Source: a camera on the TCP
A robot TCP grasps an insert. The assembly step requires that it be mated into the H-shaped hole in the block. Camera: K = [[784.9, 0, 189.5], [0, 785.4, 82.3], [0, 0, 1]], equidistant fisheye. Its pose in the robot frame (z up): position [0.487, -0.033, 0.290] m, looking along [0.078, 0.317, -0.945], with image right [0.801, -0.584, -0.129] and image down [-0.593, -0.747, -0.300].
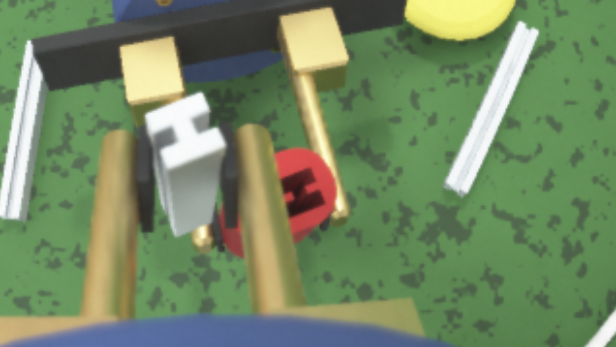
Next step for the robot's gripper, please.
Turn the insert 2.2° clockwise, as seen from its back end. Move the insert 26.8 mm right and 5.0 mm up in the image. Then guide it straight in.

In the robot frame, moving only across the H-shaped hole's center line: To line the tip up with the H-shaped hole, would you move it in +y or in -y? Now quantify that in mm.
-y, 11.6 mm

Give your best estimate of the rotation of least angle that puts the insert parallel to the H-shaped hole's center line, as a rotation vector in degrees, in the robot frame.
[0, -1, 0]

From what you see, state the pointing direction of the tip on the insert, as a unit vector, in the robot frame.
[-0.12, 0.06, -0.99]

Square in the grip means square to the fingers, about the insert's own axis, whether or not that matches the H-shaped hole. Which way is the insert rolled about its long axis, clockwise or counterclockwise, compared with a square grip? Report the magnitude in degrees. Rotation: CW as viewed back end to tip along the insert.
Counterclockwise, 20.4°

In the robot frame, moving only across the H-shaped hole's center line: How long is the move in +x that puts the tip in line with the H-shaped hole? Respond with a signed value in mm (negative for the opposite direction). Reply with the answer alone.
24.4

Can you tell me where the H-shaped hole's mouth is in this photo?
(299, 192)

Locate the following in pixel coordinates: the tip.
(186, 213)

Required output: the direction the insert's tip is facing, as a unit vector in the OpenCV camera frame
[0.00, 0.33, 0.94]

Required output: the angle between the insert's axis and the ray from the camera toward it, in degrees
9.6°

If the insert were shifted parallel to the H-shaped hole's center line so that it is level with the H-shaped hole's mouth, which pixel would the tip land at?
(186, 214)

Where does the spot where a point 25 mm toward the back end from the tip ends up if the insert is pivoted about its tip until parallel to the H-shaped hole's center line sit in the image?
(185, 193)
